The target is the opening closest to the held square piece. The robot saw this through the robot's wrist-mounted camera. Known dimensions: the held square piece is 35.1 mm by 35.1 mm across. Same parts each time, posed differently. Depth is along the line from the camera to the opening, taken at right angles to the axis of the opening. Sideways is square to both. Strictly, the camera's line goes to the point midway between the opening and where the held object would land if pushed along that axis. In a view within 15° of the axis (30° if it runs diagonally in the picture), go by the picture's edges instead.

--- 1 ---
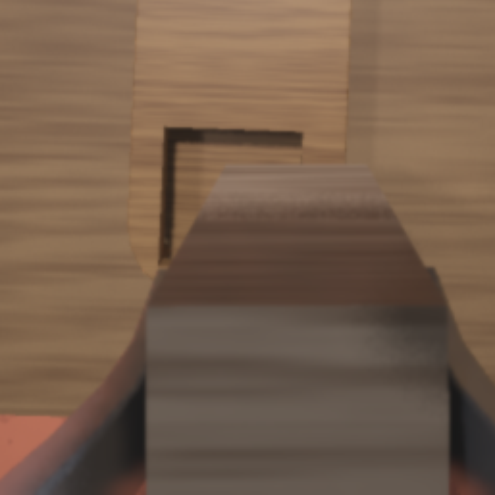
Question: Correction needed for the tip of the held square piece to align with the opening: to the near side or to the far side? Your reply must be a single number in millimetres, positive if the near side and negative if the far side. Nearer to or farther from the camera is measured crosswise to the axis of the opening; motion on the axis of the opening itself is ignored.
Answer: 2.9
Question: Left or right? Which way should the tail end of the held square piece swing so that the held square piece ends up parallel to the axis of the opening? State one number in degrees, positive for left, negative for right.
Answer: 0.0
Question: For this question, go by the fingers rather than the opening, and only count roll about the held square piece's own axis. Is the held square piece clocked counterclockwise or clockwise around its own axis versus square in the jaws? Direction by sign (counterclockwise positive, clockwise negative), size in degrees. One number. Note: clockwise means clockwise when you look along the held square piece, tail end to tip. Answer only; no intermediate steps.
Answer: 0.0
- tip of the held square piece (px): (296, 235)

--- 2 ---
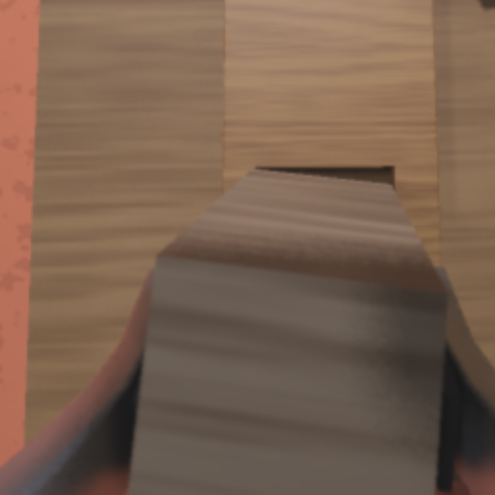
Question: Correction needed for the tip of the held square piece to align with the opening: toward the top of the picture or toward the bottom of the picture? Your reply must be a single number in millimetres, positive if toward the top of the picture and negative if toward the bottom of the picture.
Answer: 0.3
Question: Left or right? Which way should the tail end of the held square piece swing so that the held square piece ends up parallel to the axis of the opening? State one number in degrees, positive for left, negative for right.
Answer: -4.7
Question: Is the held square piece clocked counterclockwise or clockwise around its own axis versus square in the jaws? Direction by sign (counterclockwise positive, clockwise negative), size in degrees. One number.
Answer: -5.9
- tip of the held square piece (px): (314, 248)

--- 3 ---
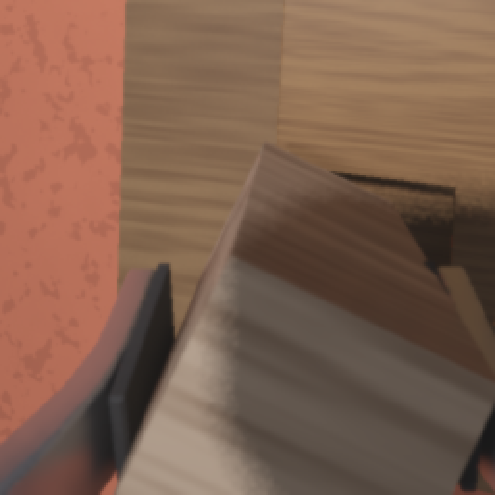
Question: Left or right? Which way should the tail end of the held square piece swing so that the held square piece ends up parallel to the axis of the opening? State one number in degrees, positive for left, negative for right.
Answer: 12.9
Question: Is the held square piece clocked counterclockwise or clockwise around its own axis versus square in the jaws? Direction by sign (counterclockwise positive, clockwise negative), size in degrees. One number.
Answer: -25.9
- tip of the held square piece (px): (298, 235)

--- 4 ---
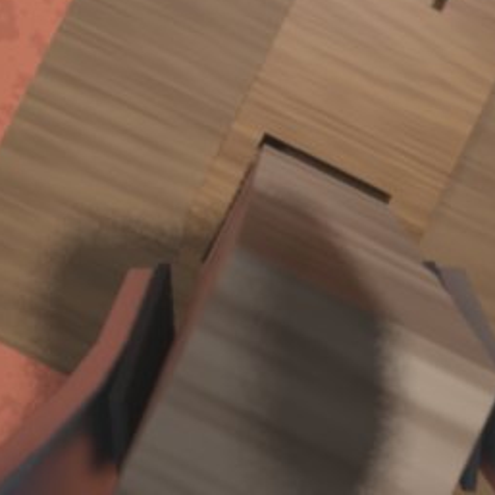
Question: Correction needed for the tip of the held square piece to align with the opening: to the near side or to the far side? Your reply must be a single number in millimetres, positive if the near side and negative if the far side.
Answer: 0.8
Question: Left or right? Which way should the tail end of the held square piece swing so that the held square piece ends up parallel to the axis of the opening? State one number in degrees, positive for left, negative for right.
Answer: 0.0
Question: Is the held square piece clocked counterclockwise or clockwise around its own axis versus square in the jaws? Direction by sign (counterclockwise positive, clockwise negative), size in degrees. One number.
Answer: -26.6
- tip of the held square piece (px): (295, 239)

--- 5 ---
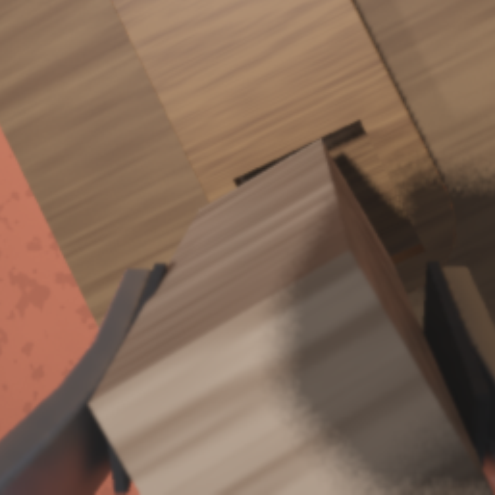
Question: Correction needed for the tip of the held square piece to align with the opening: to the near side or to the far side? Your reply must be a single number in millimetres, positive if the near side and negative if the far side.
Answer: 4.9
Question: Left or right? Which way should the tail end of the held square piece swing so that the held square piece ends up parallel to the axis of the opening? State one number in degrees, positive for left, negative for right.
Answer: 6.2
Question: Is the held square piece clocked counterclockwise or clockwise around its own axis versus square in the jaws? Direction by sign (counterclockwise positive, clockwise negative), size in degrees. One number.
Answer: 30.0
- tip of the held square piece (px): (295, 235)

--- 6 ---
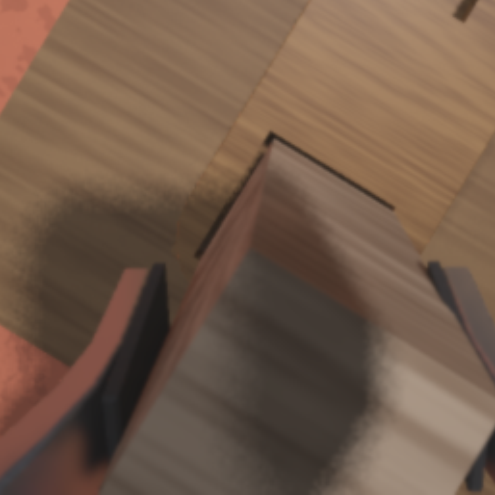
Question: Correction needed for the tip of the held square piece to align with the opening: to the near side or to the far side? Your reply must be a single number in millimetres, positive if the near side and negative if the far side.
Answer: 0.4
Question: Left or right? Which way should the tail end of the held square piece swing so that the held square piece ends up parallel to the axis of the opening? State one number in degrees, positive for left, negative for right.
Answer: 0.0
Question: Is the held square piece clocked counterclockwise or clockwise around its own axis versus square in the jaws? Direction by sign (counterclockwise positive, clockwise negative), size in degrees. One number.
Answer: -31.7
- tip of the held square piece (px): (297, 236)

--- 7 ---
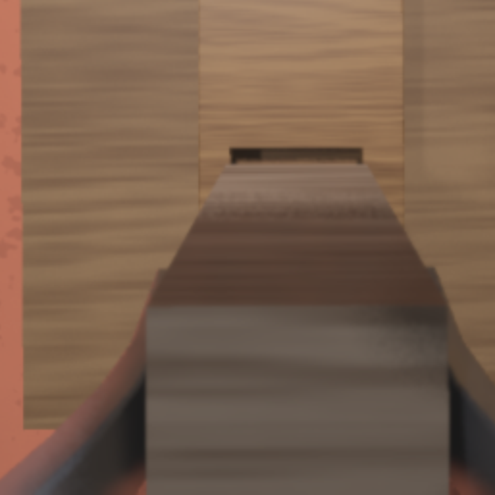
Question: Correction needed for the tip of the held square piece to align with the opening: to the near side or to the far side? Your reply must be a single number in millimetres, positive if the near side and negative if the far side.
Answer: 0.0
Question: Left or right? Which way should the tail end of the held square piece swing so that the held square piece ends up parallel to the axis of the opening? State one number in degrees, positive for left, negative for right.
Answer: 0.0
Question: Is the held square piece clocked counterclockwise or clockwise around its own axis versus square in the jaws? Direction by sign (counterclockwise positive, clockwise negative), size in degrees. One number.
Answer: 0.0
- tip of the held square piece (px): (296, 235)

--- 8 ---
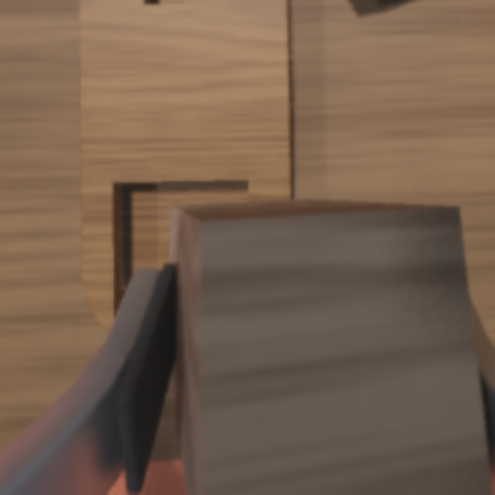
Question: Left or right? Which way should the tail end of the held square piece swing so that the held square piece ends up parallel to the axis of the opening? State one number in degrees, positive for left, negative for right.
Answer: 9.0
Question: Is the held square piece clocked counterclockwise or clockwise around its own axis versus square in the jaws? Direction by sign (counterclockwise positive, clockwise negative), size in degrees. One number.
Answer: 2.1
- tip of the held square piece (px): (242, 277)
